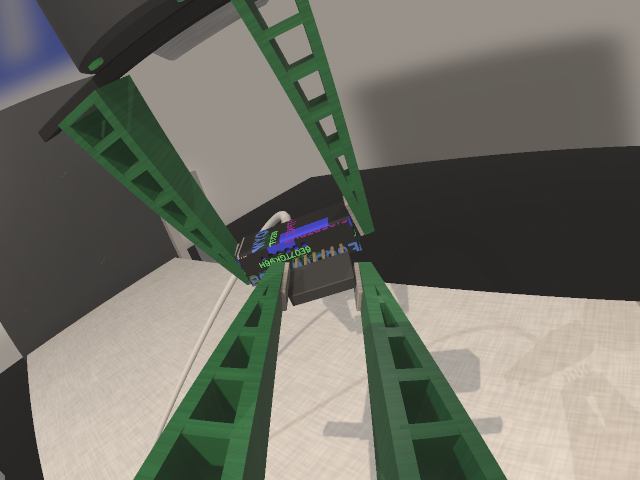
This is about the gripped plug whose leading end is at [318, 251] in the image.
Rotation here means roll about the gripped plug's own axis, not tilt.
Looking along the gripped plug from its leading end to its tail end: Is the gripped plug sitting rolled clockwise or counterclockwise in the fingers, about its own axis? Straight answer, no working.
clockwise
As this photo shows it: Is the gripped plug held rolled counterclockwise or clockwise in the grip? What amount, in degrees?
18.9 deg counterclockwise
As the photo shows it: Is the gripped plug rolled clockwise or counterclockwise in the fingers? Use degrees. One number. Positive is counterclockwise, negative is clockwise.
18.9
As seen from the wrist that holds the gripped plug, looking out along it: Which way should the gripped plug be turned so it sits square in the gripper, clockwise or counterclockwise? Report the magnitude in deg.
18.9 deg clockwise
